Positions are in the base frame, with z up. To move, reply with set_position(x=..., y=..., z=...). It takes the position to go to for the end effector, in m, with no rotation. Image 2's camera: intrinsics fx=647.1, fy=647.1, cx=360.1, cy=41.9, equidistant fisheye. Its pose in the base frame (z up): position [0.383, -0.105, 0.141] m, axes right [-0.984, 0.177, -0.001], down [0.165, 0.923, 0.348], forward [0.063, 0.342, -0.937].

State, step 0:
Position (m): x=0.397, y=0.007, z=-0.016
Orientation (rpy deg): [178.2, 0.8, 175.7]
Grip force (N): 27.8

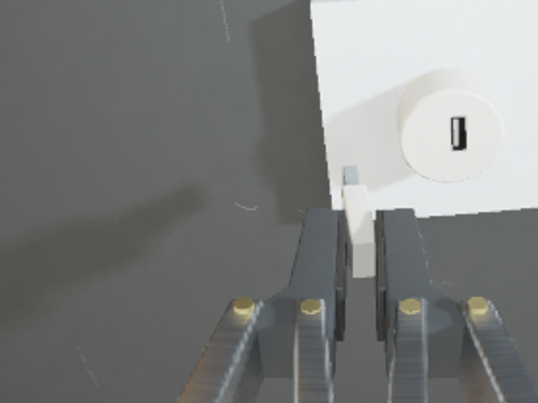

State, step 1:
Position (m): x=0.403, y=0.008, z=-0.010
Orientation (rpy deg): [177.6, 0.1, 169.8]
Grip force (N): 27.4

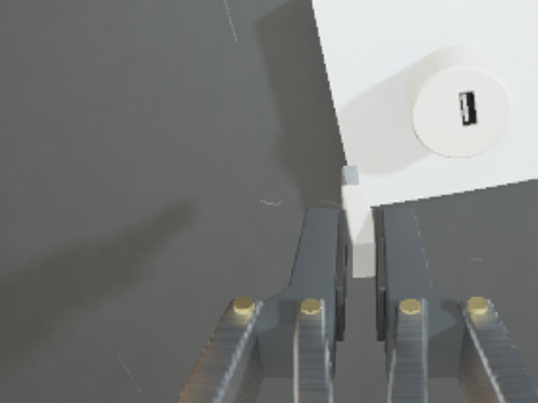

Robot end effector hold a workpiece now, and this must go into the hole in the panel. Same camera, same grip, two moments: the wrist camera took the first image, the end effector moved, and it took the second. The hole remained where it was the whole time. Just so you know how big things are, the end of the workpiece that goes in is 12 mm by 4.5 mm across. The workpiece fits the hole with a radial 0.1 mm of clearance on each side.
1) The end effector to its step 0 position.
set_position(x=0.397, y=0.007, z=-0.016)
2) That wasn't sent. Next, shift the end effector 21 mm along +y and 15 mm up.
set_position(x=0.403, y=0.029, z=0.005)
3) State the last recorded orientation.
[177.6, 0.1, 169.8]
